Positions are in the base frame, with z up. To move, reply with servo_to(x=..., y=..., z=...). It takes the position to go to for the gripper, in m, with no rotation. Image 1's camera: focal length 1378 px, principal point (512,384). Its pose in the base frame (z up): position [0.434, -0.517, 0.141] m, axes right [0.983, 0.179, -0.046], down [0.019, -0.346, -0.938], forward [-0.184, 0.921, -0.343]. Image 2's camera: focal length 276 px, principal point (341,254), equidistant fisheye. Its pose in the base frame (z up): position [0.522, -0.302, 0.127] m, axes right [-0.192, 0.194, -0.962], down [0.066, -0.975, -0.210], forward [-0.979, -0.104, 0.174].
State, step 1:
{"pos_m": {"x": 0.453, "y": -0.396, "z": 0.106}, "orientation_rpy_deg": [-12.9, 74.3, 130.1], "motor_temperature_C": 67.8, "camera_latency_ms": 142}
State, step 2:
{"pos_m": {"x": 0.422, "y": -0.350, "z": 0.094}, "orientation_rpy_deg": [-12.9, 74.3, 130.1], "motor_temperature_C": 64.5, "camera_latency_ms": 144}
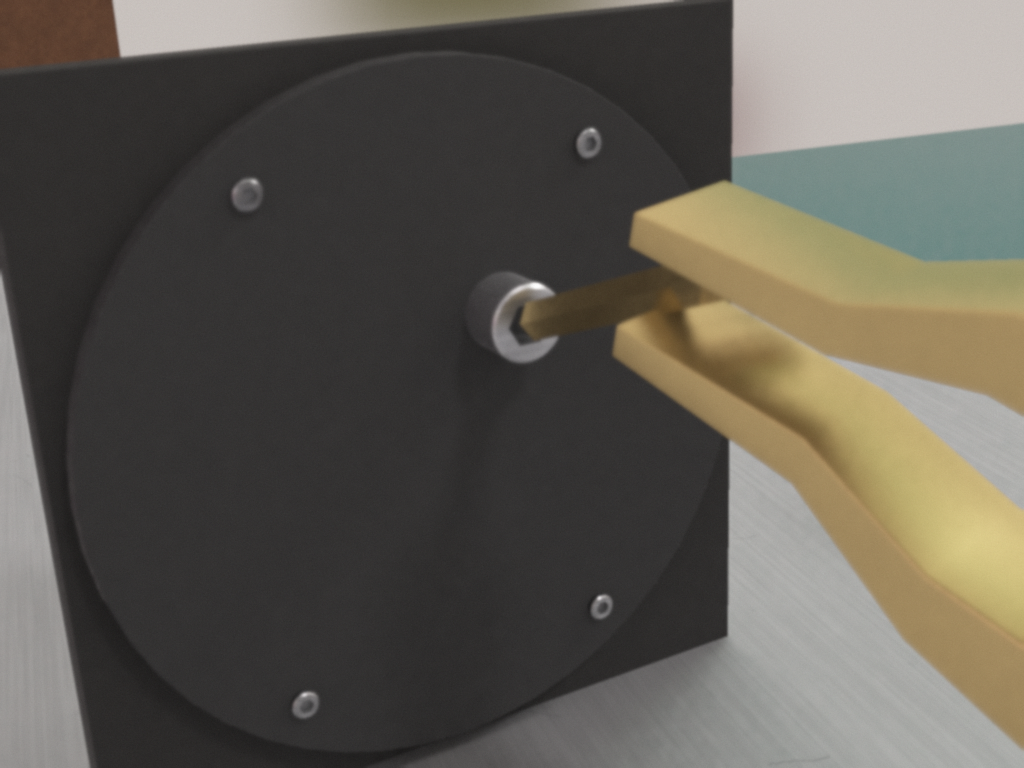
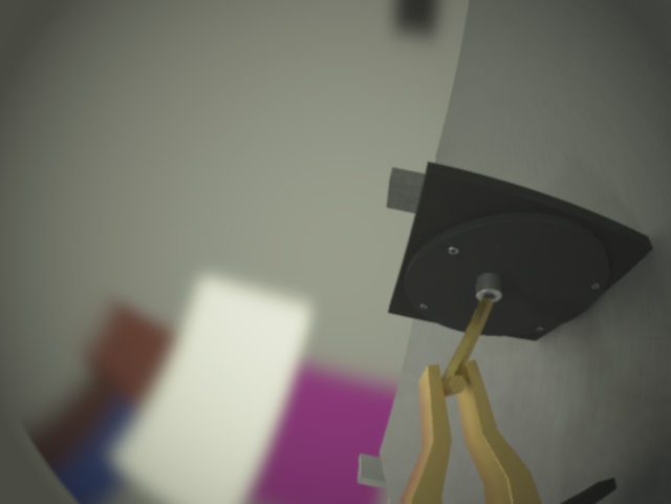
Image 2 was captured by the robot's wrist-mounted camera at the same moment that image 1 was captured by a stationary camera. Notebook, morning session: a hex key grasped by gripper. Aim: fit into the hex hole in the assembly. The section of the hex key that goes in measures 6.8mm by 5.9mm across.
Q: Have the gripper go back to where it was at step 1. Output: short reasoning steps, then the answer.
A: Now at {"x": 0.422, "y": -0.350, "z": 0.094}
Move by {"x": 0.031, "y": -0.046, "z": 0.012}
x: 0.422 + 0.031 = 0.453
y: -0.350 - 0.046 = -0.396
z: 0.094 + 0.012 = 0.106
Answer: servo_to(x=0.453, y=-0.396, z=0.106)
